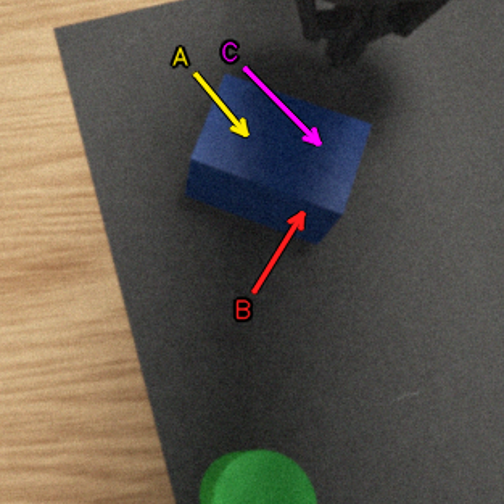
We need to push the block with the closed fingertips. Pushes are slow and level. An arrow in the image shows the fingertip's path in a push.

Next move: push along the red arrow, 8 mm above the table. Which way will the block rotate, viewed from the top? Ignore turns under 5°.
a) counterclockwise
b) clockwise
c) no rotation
a
